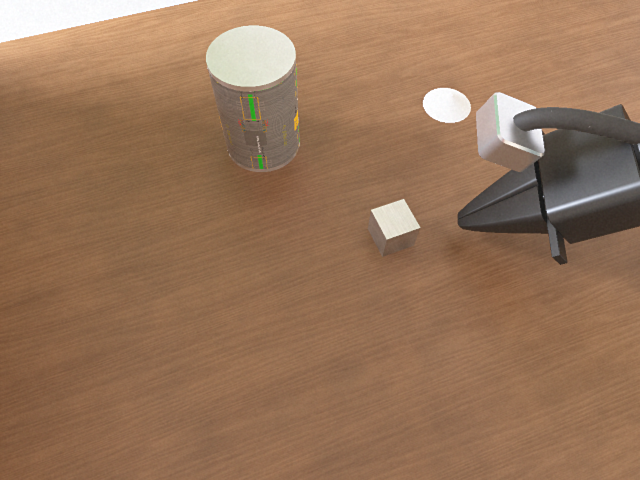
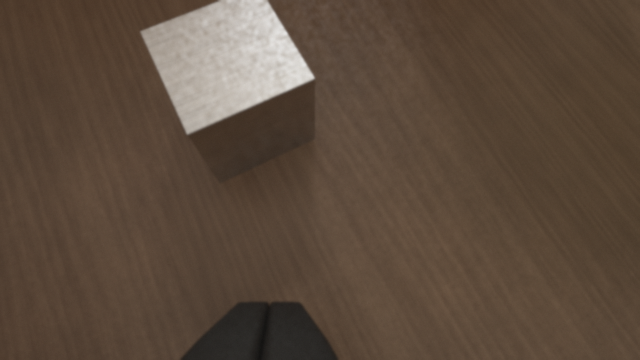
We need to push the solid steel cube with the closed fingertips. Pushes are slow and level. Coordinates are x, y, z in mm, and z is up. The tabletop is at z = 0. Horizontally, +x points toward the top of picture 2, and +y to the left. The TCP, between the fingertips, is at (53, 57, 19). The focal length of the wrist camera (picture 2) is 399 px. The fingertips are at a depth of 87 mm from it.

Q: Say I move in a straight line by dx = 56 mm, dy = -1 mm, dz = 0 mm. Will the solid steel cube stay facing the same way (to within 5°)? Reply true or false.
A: false
